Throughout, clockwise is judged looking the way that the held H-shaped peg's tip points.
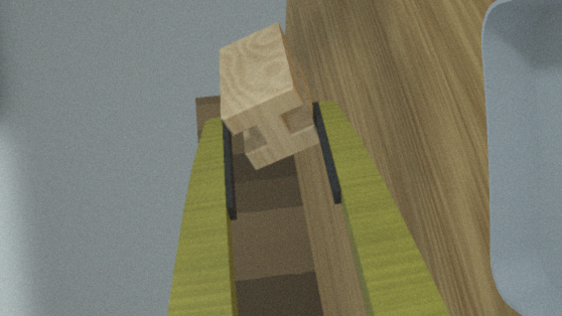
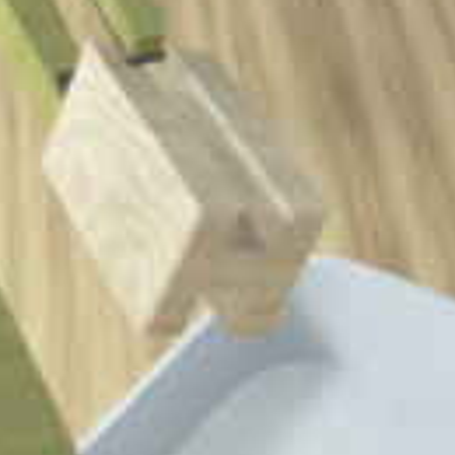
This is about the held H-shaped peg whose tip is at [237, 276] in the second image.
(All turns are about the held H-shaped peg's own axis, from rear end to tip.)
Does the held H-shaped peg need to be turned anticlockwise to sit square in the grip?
no
